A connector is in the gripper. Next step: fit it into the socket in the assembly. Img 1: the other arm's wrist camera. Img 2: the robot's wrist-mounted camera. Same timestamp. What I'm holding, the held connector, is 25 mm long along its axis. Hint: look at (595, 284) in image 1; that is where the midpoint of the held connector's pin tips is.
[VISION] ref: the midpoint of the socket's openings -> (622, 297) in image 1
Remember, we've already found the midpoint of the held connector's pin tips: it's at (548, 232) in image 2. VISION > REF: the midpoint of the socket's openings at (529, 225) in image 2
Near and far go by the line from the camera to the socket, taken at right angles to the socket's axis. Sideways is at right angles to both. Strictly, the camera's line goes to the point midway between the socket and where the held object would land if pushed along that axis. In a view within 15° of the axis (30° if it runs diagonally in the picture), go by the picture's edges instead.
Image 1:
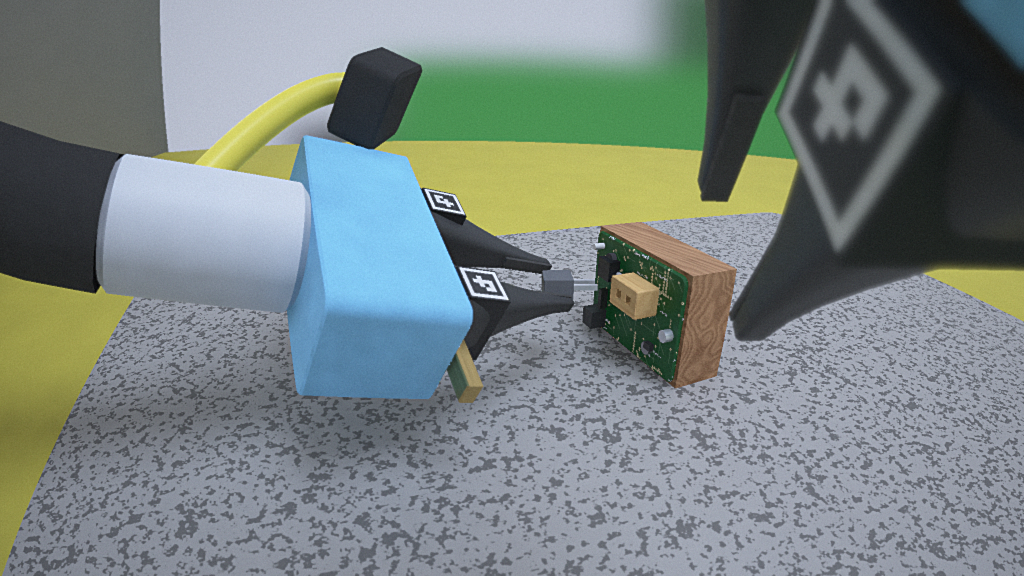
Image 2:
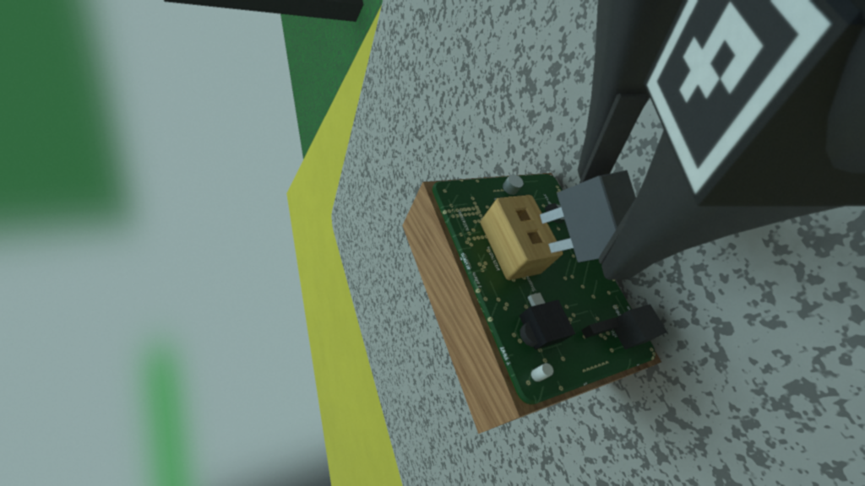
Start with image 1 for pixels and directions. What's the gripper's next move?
Tilt the connector's tail end 9 degrees down in the image and 20 degrees towards the camera, pivoting on its tip. Twist it 6 degrees clockwise, as seen from its tail end. Shift the connector 7.8 mm down in the image and 5.5 mm towards the camera. Then push it straight in.
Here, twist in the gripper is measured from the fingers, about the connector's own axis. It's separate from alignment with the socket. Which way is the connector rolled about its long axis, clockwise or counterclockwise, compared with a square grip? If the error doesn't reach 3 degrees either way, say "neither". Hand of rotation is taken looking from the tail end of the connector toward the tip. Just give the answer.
Counterclockwise
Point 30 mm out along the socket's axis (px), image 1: (565, 307)
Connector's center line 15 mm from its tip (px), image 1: (563, 284)
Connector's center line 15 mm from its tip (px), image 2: (592, 220)
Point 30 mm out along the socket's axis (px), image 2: (592, 155)
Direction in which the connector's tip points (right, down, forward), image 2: [-0.42, 0.17, 0.89]
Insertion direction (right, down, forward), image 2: [-0.32, 0.52, 0.79]
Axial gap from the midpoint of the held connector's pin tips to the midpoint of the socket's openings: 9.9 mm
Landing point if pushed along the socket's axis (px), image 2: (530, 251)
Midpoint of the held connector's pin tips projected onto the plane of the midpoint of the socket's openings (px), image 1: (613, 281)
